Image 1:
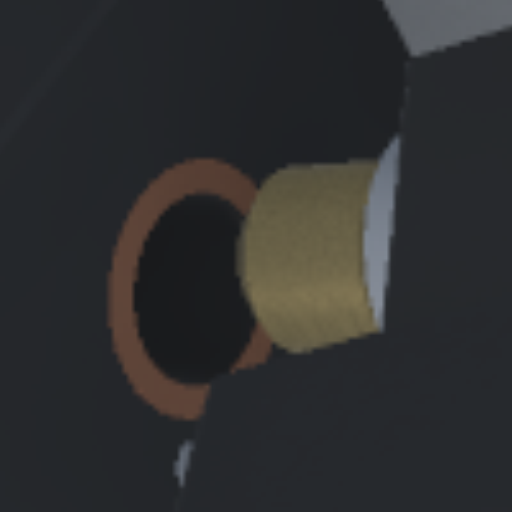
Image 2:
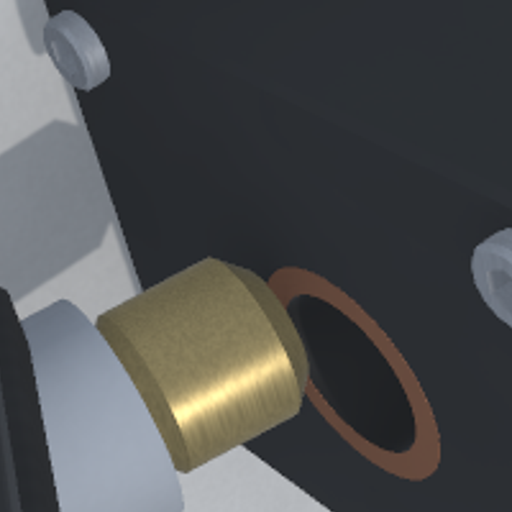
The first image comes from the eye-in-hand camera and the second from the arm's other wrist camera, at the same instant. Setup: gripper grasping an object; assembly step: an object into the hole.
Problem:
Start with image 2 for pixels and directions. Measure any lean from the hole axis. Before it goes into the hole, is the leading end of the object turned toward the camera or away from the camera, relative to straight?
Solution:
toward
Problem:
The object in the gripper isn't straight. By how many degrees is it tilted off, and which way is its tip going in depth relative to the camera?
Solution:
6°, tip toward the camera
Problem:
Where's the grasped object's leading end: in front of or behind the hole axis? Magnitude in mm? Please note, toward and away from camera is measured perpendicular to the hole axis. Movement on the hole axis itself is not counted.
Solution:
Behind, 2.2 mm
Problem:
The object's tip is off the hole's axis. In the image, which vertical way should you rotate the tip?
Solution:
Up
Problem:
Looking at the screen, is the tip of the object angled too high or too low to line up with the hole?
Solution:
Too low
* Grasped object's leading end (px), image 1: (275, 260)
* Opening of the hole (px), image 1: (200, 289)
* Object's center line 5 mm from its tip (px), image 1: (330, 258)
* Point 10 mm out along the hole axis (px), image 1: (304, 300)
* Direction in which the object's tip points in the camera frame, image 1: [-0.88, 0.10, 0.46]
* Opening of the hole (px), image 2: (349, 373)
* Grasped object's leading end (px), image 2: (272, 324)
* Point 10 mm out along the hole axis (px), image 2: (247, 442)
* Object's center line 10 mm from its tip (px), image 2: (162, 383)
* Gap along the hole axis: 1.8 mm
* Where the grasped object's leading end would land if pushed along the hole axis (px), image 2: (290, 312)
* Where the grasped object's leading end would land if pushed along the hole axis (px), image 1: (257, 259)
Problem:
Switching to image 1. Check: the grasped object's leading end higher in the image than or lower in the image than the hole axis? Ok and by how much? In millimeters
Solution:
Higher, 2.7 mm
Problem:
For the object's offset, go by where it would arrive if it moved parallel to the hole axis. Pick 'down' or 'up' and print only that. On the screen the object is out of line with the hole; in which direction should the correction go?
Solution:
down
